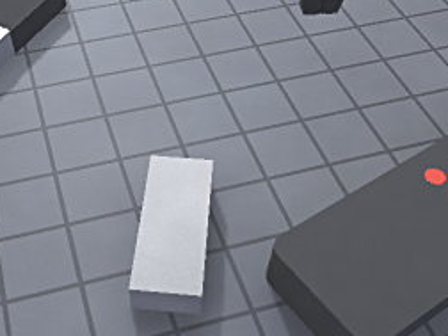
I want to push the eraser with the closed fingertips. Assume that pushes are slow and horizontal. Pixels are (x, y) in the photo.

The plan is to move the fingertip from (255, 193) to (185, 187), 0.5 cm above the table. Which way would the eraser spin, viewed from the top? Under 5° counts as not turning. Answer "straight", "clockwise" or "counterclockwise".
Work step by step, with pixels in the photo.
In the photo, it goes mostly left.
The center of mass is at (174, 230).
The push's line passes above the center of mass.
Pushing left, above the center of mass, turns it counterclockwise.
Answer: counterclockwise
